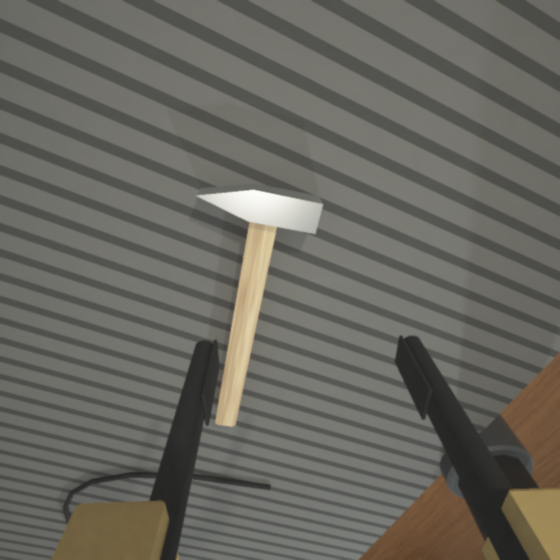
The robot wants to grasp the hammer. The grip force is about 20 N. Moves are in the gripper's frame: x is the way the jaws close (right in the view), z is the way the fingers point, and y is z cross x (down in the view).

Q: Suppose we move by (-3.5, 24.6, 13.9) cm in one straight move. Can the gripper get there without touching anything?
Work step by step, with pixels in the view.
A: Path of the gripper's tip: (308, 350) to (253, 458)
Height above the table: 15.0 cm to 1.2 cm
Nothing is in the way.
Answer: Yes
